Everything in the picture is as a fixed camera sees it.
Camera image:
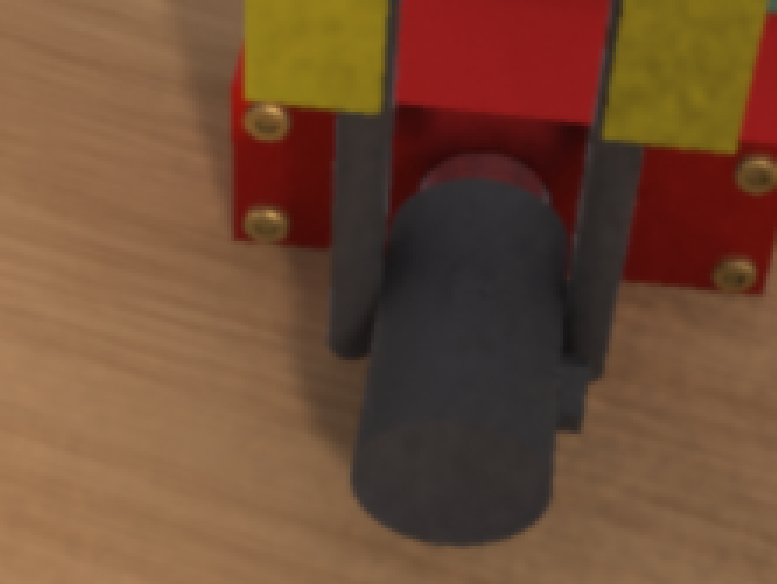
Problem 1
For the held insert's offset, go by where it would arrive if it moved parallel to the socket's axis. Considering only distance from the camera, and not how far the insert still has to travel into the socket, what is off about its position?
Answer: It is too close to the camera
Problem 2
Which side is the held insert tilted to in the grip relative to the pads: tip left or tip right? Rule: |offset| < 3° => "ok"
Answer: ok
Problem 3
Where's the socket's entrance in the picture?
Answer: (486, 194)
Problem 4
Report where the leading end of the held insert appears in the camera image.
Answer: (484, 198)
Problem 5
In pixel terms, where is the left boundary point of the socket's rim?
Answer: (421, 187)
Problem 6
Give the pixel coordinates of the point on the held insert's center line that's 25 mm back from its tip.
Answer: (470, 322)
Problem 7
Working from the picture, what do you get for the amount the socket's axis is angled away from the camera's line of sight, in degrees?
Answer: 45
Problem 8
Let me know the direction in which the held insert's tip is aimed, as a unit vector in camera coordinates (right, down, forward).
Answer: [0.03, -0.64, 0.77]
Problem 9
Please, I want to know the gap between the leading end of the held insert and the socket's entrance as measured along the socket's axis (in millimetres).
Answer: 2.9
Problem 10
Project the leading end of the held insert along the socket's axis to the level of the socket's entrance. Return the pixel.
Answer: (486, 185)
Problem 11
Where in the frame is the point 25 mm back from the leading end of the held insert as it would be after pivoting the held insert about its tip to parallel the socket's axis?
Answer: (470, 322)
